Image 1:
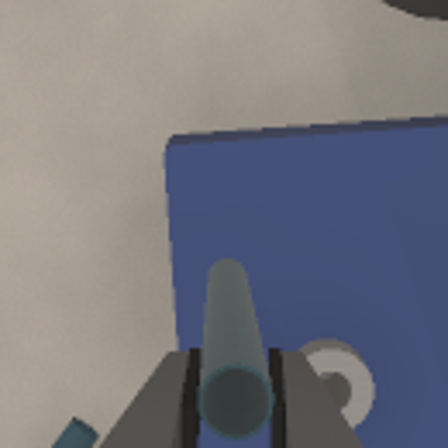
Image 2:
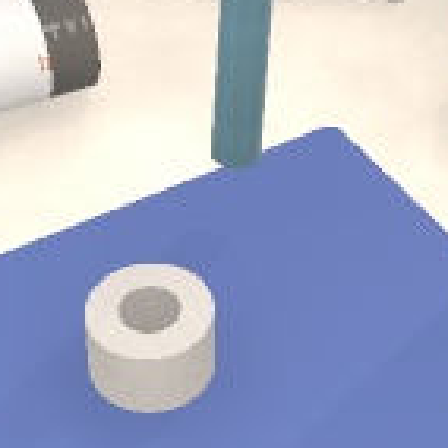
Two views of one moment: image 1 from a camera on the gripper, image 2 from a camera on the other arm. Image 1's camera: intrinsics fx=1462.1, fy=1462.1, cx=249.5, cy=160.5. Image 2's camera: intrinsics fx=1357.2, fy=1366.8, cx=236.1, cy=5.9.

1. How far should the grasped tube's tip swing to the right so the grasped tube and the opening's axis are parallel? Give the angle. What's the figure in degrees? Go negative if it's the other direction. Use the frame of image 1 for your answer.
-1
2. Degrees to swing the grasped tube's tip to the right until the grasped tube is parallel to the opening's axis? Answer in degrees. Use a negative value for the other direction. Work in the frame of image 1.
-1
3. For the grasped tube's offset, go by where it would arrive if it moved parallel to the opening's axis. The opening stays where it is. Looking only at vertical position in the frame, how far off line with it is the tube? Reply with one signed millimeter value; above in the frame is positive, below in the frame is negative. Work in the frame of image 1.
+25.4 mm
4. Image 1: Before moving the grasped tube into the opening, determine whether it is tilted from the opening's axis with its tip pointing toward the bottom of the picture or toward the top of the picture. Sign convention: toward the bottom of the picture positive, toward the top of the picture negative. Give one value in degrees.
4
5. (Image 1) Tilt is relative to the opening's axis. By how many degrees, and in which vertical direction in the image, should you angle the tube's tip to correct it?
4° up
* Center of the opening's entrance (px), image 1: (330, 391)
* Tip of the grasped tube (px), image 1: (227, 277)
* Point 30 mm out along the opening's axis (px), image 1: (345, 428)
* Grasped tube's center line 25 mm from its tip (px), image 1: (228, 288)
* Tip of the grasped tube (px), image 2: (235, 153)
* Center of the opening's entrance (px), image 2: (149, 309)
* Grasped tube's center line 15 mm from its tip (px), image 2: (241, 76)
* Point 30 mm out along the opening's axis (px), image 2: (141, 147)
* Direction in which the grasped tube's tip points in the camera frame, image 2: [-0.06, 0.86, 0.51]
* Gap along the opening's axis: 2.5 mm
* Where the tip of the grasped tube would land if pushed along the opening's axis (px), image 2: (235, 165)
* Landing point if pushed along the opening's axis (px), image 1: (227, 275)
